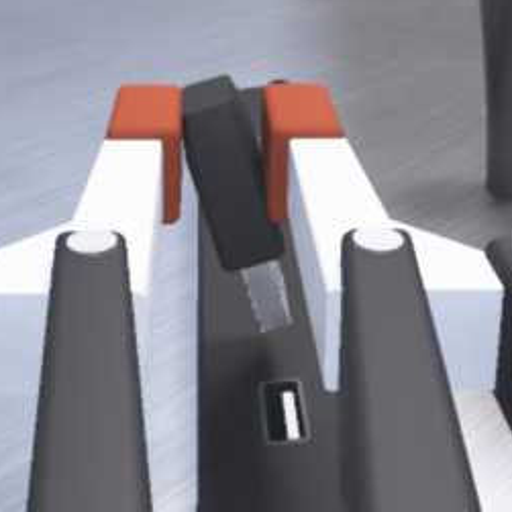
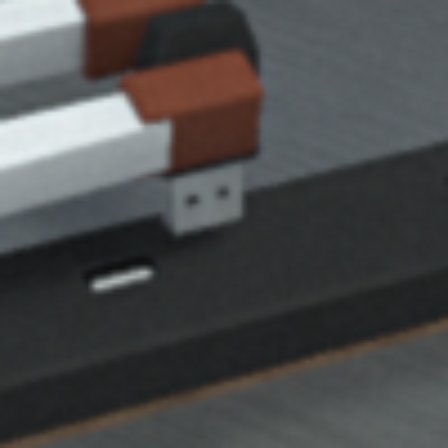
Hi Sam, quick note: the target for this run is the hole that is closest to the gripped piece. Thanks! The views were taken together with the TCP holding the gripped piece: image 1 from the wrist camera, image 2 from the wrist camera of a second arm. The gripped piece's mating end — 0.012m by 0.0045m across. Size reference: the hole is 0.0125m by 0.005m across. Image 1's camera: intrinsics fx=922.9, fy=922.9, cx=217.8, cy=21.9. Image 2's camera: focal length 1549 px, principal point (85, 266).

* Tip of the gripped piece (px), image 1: (273, 308)
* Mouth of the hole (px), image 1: (283, 410)
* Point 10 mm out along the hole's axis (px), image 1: (276, 348)
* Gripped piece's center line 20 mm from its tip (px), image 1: (237, 192)
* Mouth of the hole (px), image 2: (120, 272)
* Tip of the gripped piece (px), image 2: (203, 219)
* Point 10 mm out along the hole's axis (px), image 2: (120, 227)
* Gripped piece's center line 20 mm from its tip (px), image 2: (200, 111)
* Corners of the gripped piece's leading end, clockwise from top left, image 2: (163, 221), (232, 204), (243, 217), (174, 235)
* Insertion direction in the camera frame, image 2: [0.02, 0.72, 0.70]
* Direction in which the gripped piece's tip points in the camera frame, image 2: [0.07, 0.82, 0.57]
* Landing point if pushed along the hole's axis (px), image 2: (201, 252)
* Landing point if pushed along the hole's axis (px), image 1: (278, 350)

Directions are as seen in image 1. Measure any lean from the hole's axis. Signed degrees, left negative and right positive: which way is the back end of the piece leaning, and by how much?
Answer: -10°

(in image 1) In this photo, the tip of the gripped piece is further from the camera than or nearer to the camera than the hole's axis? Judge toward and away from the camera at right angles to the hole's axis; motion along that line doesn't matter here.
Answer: Further

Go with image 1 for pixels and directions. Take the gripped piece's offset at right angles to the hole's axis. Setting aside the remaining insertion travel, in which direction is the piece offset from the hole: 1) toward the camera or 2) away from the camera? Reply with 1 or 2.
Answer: 2
